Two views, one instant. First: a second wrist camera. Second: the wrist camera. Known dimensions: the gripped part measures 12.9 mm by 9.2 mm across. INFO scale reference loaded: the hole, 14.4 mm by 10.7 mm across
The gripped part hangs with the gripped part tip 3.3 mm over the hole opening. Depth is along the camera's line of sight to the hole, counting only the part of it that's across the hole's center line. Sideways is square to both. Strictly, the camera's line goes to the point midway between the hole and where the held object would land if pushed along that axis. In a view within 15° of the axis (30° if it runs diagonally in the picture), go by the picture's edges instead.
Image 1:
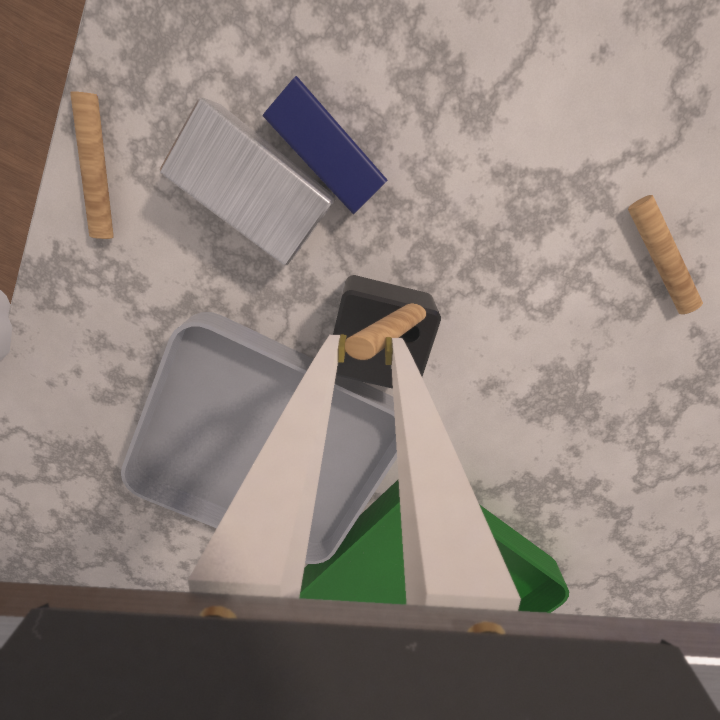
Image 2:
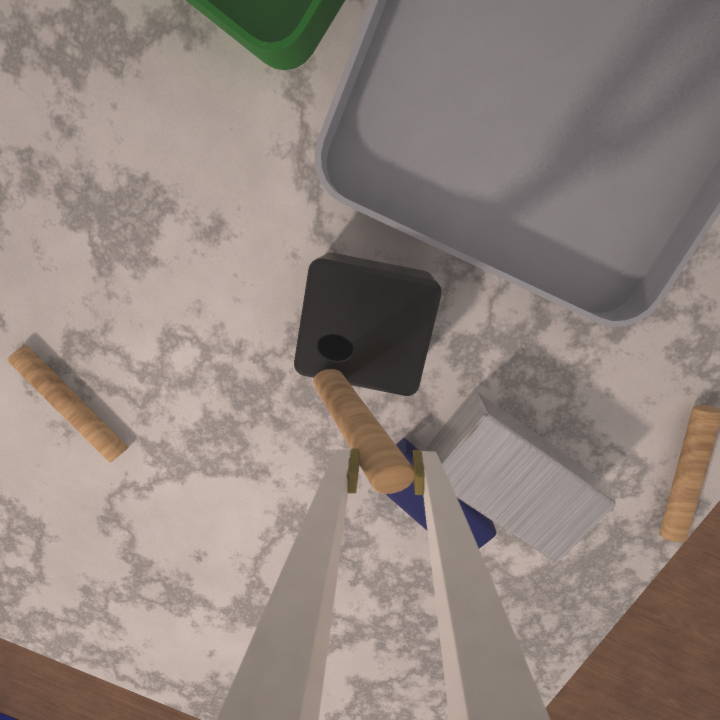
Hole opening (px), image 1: (406, 332)
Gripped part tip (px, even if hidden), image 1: (413, 312)
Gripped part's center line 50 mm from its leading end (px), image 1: (379, 335)
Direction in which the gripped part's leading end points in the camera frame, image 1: [0.39, -0.27, 0.88]
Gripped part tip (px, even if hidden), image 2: (328, 379)
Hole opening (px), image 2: (335, 348)
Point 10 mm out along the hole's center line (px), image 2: (332, 355)
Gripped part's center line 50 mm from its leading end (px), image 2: (368, 440)
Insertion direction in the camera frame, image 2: [0.06, -0.28, 0.96]
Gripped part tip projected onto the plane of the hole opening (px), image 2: (329, 376)
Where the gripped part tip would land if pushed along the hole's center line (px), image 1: (413, 310)

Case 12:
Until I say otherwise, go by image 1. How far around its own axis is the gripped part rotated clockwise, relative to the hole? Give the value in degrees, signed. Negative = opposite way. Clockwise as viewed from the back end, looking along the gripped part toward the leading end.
-11.2

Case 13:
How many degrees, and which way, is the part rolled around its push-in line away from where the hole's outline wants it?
11.2° counterclockwise.

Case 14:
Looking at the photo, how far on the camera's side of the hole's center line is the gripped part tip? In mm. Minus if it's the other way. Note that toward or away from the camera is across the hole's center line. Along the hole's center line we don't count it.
11

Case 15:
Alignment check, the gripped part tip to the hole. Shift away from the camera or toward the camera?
Away

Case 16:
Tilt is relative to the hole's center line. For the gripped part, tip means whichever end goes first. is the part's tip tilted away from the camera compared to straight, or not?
yes

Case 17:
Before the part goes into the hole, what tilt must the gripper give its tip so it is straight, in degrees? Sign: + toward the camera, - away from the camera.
+10.8°

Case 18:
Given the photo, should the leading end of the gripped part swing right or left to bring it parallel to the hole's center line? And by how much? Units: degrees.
Left, 19.2 degrees

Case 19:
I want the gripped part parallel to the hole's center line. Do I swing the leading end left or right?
Left

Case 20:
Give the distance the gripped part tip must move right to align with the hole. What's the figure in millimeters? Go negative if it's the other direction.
-6

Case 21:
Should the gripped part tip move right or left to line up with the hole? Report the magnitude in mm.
Left, 6 mm
